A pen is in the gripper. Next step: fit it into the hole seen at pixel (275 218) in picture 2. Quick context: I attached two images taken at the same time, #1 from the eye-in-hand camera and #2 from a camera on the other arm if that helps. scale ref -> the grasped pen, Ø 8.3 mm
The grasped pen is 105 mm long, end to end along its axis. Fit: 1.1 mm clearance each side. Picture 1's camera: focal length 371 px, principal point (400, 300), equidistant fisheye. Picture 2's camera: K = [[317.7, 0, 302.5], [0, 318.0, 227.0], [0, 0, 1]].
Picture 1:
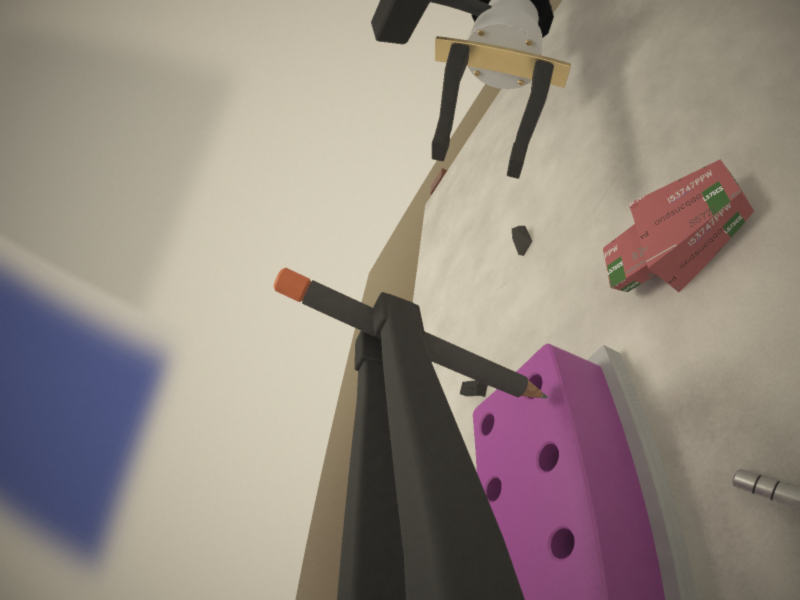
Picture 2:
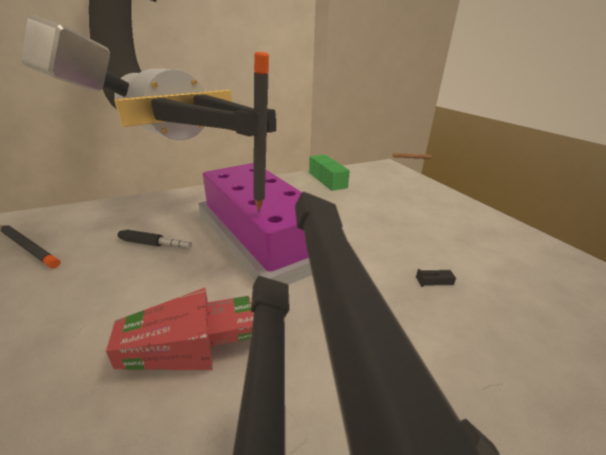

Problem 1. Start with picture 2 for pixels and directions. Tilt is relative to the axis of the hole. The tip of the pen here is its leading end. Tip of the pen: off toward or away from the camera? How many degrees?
Away, 5°

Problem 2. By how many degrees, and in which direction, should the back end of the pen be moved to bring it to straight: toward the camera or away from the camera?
5°, away from the camera

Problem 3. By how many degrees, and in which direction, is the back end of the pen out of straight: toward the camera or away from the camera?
5°, toward the camera

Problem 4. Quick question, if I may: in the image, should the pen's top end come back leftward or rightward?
It should come back 4° leftward.

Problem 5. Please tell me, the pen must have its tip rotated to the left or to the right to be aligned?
To the right.

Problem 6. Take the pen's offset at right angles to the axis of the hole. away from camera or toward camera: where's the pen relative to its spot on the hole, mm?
away from camera, 7 mm

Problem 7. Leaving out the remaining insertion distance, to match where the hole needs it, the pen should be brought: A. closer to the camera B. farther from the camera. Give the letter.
A

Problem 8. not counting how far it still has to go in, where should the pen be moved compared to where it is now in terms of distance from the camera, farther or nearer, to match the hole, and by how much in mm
nearer, 7 mm

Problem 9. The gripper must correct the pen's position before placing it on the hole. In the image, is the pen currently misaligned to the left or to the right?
To the left

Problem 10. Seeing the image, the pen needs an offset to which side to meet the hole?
The right

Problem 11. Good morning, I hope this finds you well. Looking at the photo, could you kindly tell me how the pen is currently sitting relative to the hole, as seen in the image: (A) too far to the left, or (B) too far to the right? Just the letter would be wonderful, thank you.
A
